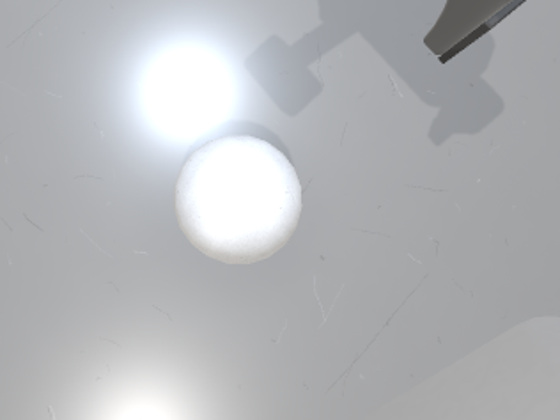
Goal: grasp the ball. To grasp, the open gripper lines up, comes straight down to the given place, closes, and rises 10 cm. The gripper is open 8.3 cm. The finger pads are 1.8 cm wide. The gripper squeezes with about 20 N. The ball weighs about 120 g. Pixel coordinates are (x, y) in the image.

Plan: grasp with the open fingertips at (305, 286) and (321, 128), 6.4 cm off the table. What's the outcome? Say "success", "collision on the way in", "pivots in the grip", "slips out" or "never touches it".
never touches it
